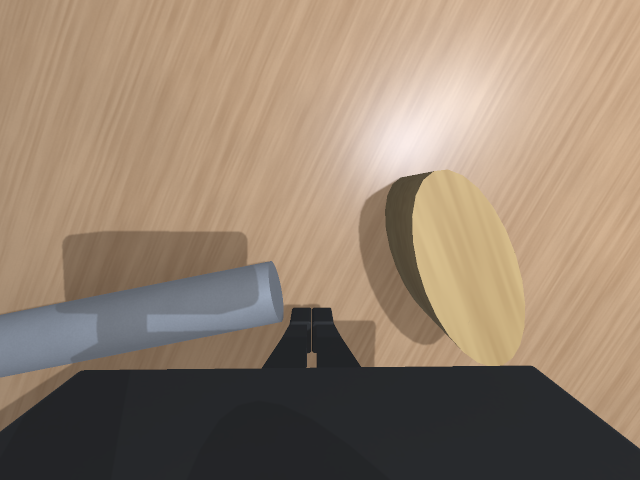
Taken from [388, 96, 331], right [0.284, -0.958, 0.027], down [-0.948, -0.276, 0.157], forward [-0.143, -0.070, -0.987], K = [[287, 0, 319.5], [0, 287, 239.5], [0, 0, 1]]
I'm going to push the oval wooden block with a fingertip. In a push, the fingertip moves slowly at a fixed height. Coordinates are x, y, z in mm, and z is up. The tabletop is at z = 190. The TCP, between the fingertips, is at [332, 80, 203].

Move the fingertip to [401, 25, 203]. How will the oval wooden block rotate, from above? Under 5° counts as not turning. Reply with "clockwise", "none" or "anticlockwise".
clockwise

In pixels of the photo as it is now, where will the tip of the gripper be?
[471, 211]

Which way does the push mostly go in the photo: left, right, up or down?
right
